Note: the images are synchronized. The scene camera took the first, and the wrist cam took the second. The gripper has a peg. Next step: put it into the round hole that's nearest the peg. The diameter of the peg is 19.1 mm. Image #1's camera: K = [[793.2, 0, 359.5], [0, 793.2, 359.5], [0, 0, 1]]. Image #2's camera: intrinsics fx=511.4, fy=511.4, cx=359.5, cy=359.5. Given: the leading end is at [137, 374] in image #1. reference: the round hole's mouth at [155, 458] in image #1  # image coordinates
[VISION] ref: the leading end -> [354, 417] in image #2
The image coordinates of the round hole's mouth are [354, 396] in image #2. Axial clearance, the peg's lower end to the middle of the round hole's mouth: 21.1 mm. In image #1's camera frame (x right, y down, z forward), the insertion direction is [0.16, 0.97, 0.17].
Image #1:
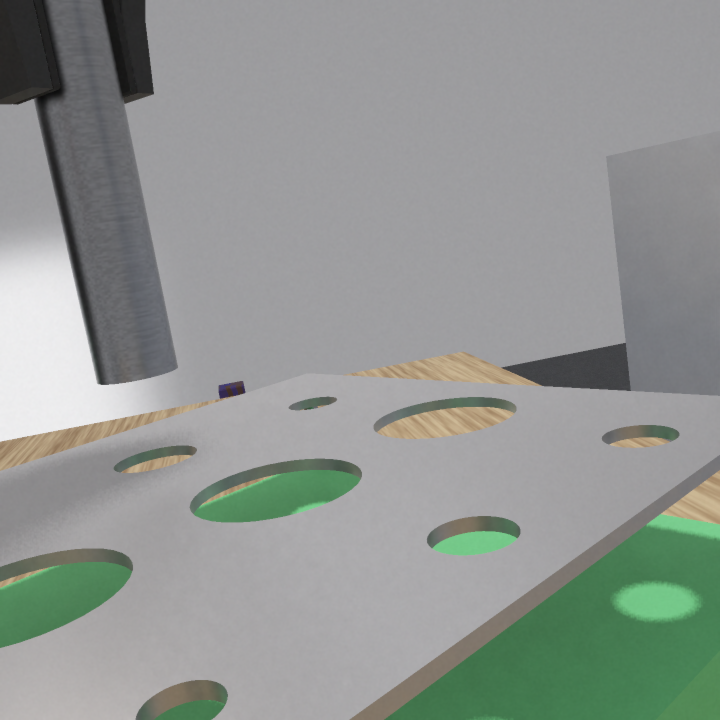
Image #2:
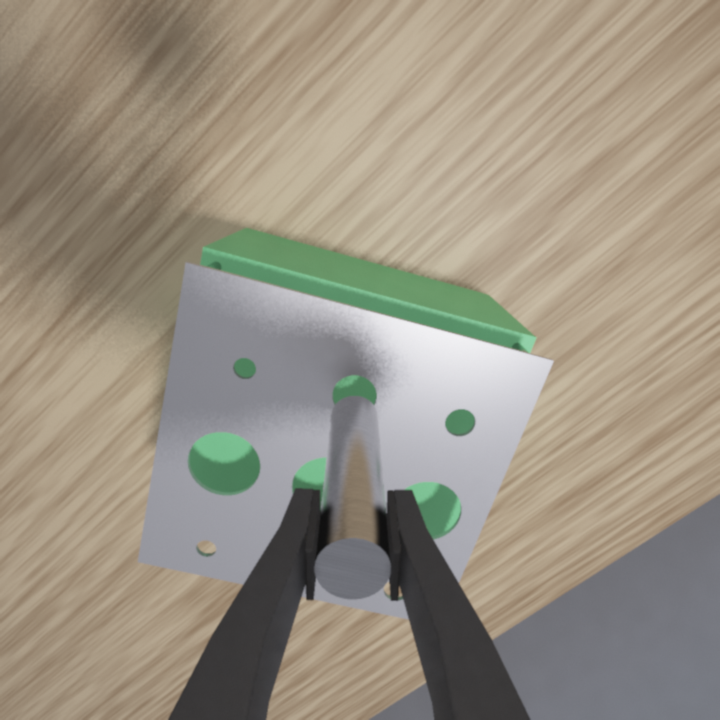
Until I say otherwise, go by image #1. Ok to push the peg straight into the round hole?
Yes. It's lined up and straight, so slide it straight in.
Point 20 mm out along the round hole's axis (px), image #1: [138, 379]
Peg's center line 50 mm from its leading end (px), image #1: [92, 162]
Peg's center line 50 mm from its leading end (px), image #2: [353, 486]
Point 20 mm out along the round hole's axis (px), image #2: [354, 415]
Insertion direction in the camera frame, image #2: [0.00, -0.34, 0.94]
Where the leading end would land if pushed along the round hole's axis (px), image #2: [354, 396]
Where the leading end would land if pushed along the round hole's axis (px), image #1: [156, 458]
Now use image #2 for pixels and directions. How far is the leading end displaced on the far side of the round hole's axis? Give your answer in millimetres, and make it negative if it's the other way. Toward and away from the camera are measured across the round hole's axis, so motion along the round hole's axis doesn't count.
0
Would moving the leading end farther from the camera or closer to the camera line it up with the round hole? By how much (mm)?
0 mm
